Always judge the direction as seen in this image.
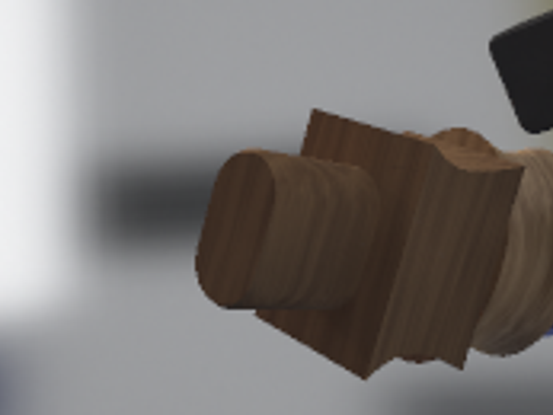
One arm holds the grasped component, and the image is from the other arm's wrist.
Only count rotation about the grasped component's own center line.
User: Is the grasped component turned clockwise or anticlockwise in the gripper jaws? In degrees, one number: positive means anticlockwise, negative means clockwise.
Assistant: -30.7

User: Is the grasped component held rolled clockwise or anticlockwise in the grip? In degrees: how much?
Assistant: clockwise, 30.7°
